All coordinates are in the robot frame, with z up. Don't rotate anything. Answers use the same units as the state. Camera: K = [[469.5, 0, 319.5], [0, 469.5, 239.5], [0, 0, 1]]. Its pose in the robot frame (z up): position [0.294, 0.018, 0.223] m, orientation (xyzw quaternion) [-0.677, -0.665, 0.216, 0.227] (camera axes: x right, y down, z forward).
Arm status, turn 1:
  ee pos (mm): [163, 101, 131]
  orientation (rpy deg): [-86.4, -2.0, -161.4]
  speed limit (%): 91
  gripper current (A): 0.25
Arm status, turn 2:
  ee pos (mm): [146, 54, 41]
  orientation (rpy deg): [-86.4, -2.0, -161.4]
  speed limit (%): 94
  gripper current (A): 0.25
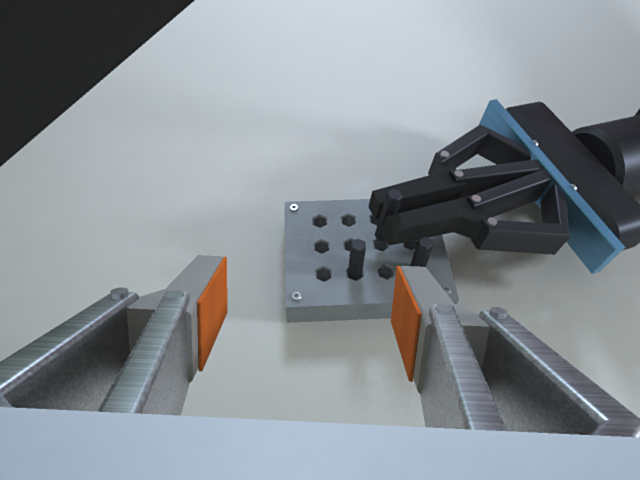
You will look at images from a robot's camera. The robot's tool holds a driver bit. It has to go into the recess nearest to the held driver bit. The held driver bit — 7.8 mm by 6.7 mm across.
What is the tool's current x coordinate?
146
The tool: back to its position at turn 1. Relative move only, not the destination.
[17, 47, 90]
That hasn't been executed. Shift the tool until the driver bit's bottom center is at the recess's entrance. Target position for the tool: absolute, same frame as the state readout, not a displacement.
[146, 55, 35]
